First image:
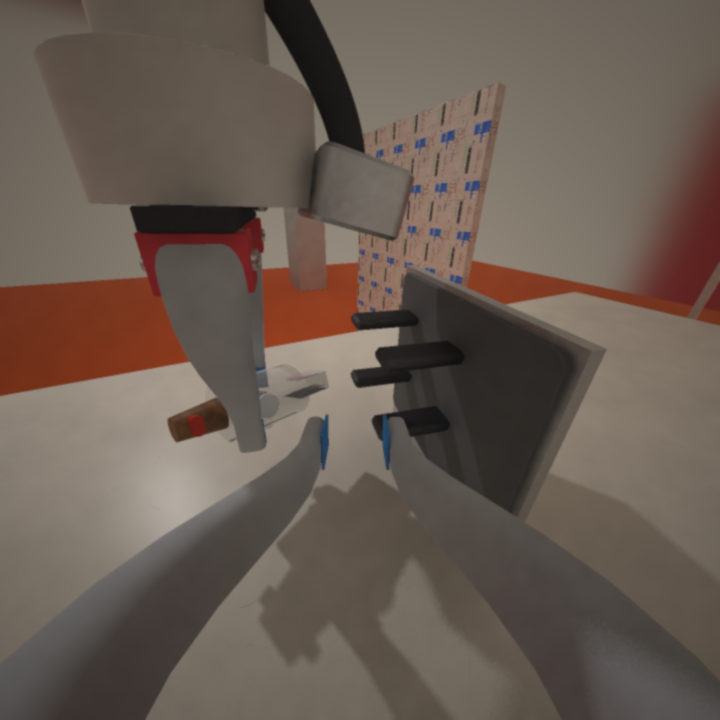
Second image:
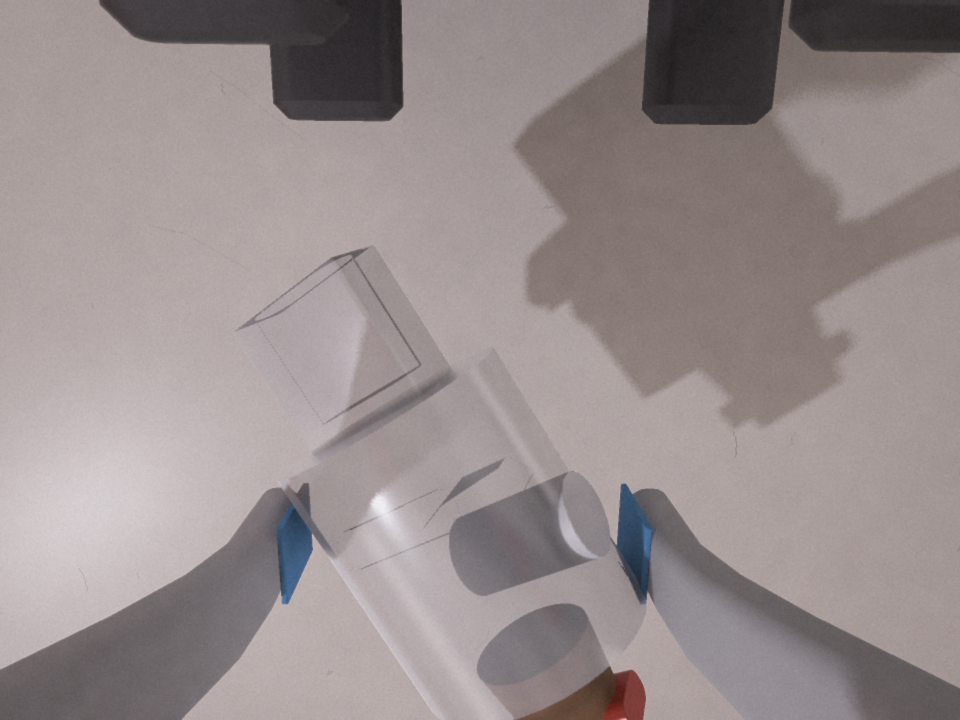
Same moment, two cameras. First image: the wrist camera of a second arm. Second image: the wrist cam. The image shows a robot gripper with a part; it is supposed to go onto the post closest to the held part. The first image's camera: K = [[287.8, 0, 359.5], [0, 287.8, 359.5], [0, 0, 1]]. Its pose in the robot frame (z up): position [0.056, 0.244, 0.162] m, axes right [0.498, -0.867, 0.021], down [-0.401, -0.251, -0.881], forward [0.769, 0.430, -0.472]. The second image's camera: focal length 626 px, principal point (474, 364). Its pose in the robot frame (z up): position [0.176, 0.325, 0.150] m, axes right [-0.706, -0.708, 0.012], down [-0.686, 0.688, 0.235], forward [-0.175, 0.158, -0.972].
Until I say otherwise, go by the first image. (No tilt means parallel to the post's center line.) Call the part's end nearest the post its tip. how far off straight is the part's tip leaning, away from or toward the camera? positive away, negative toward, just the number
+31°
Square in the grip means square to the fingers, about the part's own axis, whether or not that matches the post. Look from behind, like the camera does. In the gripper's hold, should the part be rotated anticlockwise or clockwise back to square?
It should be rotated clockwise by 25 degrees.
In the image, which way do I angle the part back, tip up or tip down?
Tip down
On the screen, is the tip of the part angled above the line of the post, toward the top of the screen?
Yes
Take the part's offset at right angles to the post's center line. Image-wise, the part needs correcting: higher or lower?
Lower
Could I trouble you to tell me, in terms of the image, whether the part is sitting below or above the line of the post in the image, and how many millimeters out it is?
Above, 3.1 mm
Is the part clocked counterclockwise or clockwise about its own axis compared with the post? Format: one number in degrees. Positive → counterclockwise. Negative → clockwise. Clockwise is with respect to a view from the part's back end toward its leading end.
23
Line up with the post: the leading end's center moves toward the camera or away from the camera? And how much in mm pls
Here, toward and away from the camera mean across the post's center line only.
toward, 5.7 mm
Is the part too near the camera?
No
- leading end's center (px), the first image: (317, 378)
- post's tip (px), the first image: (353, 379)
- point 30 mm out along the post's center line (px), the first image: (308, 384)
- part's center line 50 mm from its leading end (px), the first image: (246, 403)
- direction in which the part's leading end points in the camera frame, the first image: [0.67, -0.23, 0.70]
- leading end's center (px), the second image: (302, 288)
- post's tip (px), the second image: (339, 119)
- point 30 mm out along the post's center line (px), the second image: (348, 334)
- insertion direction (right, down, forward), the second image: [0.01, -0.97, -0.24]
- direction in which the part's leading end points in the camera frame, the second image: [-0.53, -0.85, -0.09]
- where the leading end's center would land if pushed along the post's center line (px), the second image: (293, 119)
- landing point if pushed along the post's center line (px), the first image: (350, 374)
